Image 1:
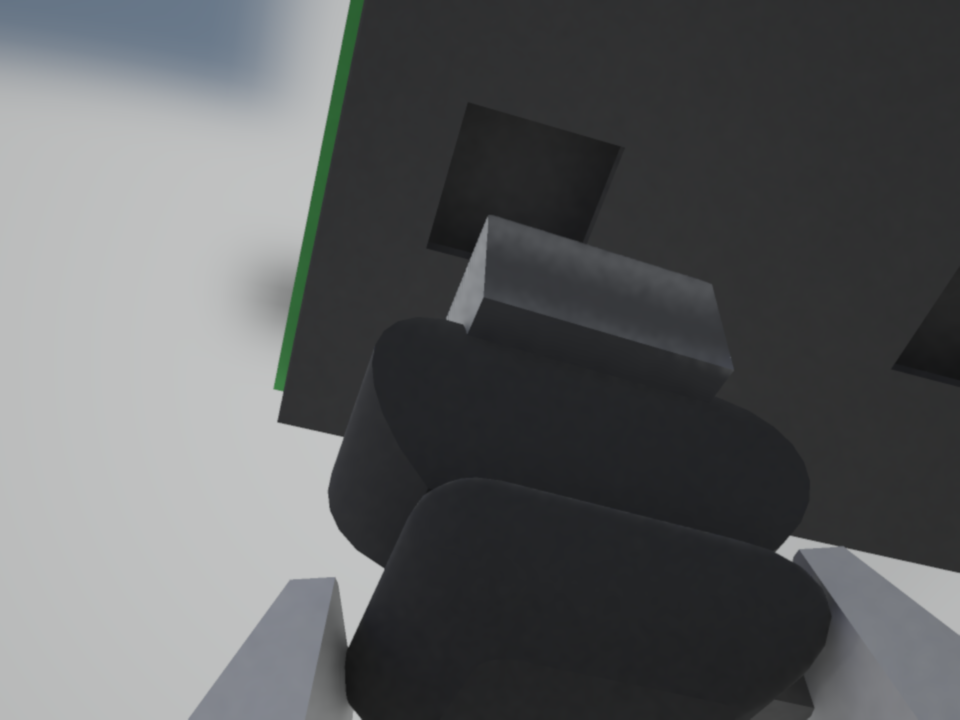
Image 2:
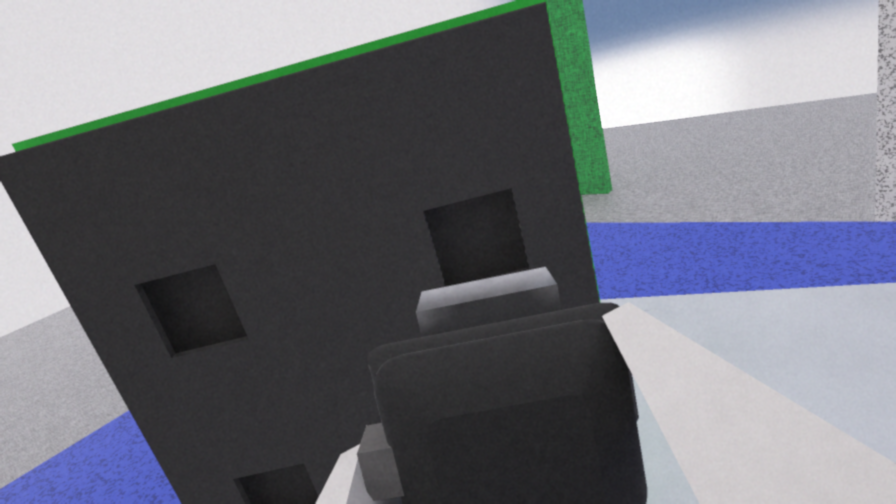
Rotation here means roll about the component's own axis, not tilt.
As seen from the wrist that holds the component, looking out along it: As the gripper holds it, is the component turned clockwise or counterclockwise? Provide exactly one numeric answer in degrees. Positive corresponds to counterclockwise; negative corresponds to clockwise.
-20
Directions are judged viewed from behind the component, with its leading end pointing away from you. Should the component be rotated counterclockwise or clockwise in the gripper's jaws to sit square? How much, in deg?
20° counterclockwise
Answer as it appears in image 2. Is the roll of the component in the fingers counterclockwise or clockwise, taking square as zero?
clockwise
